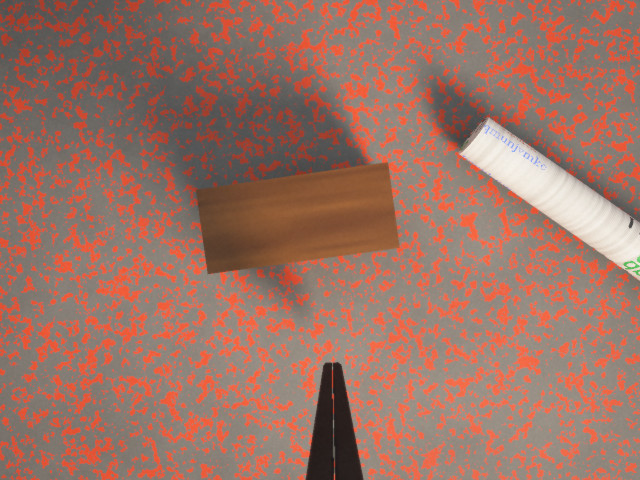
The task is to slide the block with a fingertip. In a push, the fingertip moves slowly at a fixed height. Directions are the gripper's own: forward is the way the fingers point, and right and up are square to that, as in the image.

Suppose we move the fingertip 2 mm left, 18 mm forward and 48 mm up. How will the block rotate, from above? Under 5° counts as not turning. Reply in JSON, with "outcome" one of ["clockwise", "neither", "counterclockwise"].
{"outcome": "counterclockwise"}

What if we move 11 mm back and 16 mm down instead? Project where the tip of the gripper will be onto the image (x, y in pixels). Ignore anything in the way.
(333, 422)

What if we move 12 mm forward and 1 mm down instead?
(331, 347)
